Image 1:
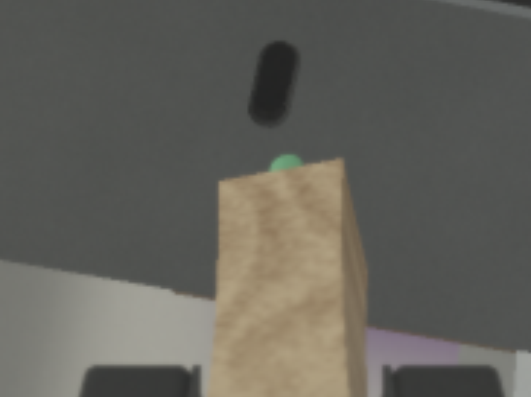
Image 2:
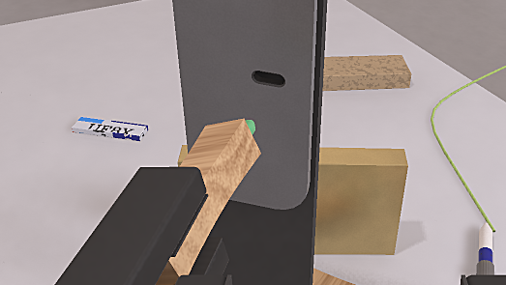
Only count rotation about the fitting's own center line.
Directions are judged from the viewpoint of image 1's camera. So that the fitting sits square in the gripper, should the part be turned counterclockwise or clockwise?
clockwise
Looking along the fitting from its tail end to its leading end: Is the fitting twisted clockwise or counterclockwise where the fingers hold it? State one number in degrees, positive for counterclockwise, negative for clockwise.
+12
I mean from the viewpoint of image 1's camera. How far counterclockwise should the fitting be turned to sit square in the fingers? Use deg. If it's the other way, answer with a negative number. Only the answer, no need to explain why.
-12
